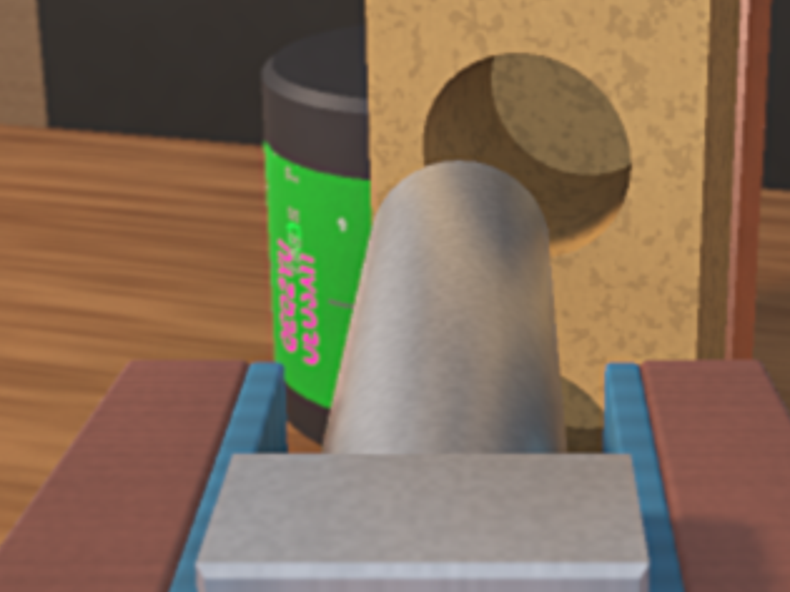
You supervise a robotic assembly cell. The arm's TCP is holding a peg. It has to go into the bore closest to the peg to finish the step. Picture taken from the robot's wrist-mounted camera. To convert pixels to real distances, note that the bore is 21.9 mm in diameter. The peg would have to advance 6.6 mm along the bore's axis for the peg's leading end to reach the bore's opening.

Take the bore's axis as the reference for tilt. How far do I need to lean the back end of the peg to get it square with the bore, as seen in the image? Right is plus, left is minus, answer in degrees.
-16°
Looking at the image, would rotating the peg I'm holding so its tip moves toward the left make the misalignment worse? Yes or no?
Yes
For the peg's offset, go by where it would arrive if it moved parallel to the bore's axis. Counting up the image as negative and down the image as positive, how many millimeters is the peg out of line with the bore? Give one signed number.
+7.4 mm
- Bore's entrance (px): (524, 157)
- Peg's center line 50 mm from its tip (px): (439, 551)
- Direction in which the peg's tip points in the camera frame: [0.00, -0.26, 0.97]
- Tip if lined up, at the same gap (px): (506, 179)
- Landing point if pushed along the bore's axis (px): (479, 220)
